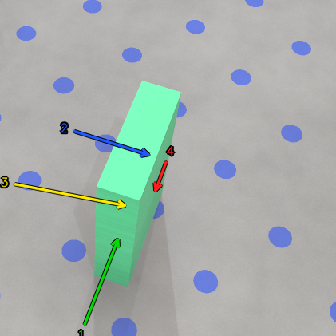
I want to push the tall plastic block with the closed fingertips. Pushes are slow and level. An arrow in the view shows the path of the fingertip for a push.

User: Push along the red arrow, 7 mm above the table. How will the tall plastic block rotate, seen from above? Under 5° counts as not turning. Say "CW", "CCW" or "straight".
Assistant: straight
